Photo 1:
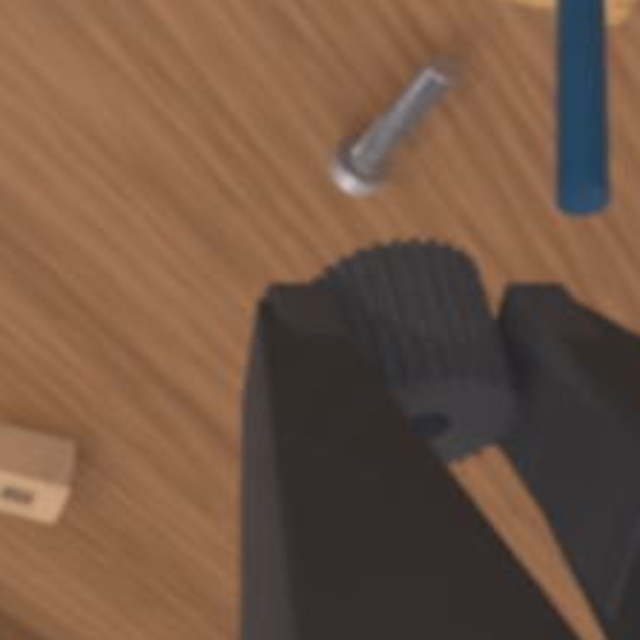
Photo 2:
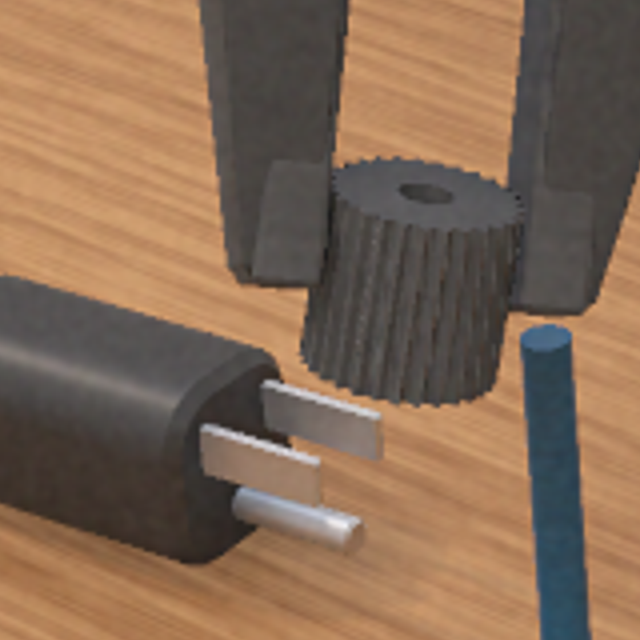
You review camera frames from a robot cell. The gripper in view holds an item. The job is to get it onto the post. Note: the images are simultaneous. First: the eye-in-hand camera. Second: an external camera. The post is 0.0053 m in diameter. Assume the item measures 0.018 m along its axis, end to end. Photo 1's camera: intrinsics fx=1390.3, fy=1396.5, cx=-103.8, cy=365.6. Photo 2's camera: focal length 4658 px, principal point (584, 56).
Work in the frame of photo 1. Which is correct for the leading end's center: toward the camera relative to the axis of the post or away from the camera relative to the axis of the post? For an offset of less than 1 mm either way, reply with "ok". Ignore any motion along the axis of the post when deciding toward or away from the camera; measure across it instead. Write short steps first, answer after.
Photo 1: leading end at (389, 293), post at (582, 201)
Photo 2: leading end at (397, 366), post at (545, 337)
Let g be the gap along the axis, d the offset away from photo 1's camera, and s the offset to the right in photo 1
s ≈ -19.3 mm
In photo 1 it looks 9.1 mm out along the axis: 0.78 g + 0.62 d + 0.05 s = 9.1
In photo 2 it looks -1.9 mm out along the axis: 0.88 g - 0.44 d + 0.19 s = -1.9
Solving: g = 6.2 mm, d = 8.4 mm
Final answer: Away
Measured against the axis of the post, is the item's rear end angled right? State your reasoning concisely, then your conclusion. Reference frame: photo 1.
Leading end at (389, 293)
10 mm back along its center line: (407, 364)
If it were straight, that would be at (383, 367)
The difference has a component of 23.9 px right
At about 9.65 px/mm, that's 23.9 / 9.65 = 2.5 mm
Its rear end leans asin(2.5 / 10) = 14° that way, so its leading end points left
Final answer: Yes
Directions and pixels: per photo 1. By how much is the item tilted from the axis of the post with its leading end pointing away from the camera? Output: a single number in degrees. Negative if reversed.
1
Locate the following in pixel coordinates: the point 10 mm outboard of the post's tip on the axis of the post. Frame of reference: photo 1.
(583, 278)
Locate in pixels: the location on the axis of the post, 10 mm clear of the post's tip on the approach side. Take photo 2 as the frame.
(539, 249)
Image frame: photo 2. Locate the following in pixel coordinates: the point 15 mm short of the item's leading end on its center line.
(421, 223)
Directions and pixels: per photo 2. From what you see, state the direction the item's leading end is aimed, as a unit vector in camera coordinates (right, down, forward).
[-0.16, 0.94, 0.31]
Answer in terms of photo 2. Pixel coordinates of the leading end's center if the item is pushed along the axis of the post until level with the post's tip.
(402, 421)
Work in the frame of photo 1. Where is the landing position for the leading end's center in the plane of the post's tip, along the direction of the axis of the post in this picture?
(392, 249)
